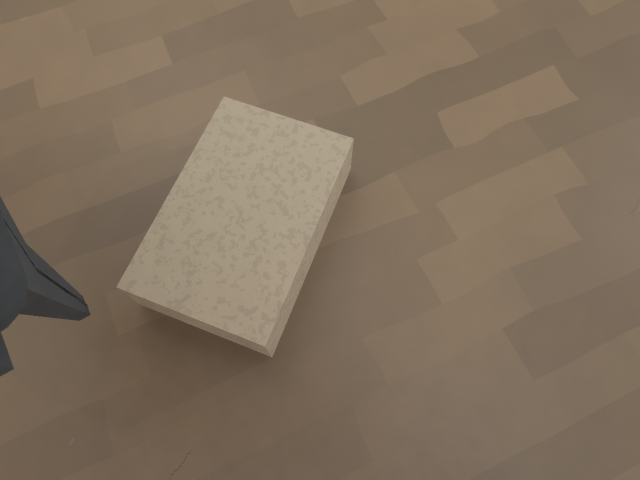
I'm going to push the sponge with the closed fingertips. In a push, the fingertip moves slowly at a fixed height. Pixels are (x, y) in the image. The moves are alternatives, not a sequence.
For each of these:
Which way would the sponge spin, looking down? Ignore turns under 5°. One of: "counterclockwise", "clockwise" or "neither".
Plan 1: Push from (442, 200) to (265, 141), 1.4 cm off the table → counterclockwise
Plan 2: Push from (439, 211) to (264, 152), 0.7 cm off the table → counterclockwise
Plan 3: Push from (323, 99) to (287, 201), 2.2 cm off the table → clockwise
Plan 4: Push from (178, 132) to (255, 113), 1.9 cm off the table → clockwise
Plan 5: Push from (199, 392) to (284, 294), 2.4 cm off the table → counterclockwise
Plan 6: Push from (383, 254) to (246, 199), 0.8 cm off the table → counterclockwise
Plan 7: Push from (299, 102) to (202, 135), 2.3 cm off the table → counterclockwise
